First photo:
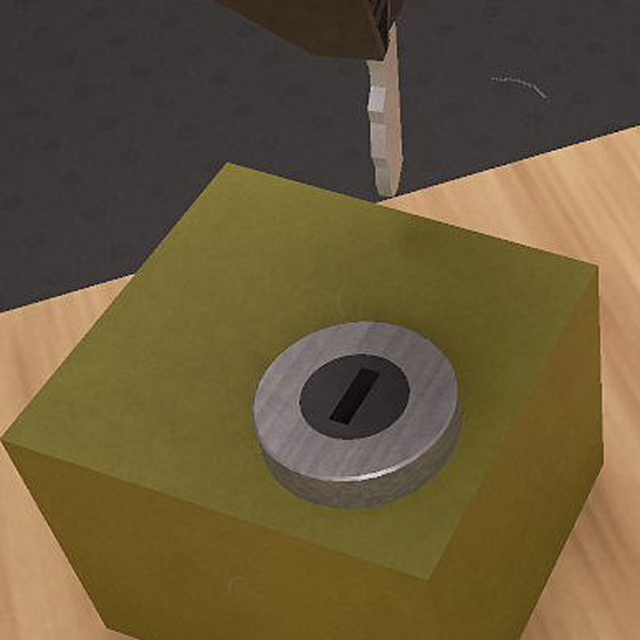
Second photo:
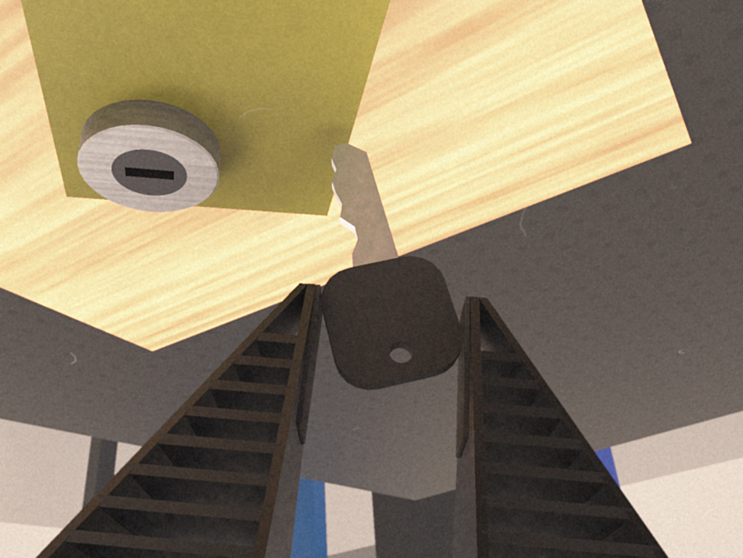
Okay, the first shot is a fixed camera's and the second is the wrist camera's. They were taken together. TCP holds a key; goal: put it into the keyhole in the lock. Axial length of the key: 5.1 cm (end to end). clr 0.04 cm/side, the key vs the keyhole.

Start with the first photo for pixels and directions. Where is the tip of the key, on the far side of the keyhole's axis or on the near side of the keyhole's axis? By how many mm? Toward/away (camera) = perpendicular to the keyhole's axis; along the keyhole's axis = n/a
38.6 mm to the far side

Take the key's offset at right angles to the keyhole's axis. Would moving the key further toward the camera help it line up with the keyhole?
Yes

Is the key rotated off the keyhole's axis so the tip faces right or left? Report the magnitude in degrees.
6° left

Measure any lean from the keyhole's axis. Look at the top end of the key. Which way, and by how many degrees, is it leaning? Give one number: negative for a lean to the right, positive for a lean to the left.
-6°

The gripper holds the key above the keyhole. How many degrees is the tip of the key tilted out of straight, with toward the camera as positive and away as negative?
+8°

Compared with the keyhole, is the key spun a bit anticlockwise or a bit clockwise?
anticlockwise

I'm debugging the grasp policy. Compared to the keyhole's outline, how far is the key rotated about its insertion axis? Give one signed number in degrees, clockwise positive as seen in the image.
-12°

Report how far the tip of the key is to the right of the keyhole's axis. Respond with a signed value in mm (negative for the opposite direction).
+10.6

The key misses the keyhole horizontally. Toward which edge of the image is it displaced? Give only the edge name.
right
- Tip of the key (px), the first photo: (388, 191)
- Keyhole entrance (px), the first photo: (354, 396)
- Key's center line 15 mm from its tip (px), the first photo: (383, 107)
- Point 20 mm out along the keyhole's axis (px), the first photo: (331, 298)
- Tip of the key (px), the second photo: (341, 147)
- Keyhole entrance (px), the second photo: (149, 173)
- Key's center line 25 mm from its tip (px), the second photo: (371, 252)
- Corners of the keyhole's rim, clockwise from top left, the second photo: (124, 166), (174, 170), (174, 179), (125, 175)
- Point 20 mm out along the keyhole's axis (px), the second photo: (140, 255)
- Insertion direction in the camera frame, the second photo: [-0.07, -0.86, 0.50]
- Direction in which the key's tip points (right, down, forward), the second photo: [-0.24, -0.86, 0.45]
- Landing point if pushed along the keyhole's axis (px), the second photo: (341, 146)
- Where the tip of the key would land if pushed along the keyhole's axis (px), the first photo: (388, 193)

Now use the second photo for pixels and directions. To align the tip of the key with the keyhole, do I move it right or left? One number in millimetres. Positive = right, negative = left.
-38.3

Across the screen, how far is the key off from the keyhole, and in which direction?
38.3 mm to the right
